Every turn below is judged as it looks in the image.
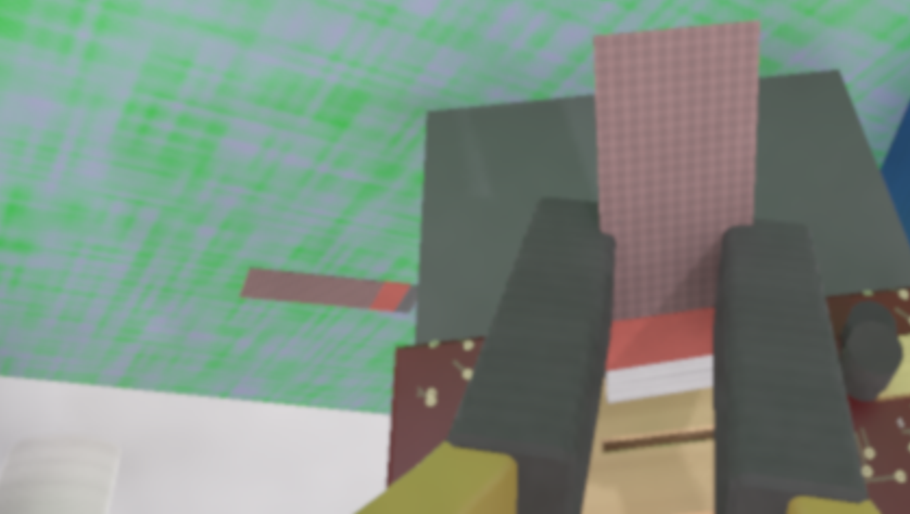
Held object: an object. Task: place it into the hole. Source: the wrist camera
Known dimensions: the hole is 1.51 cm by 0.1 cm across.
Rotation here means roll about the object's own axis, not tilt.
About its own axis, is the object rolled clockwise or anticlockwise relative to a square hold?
Anticlockwise

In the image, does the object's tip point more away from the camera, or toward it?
Away

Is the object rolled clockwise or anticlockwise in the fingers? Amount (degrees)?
Anticlockwise, 17°
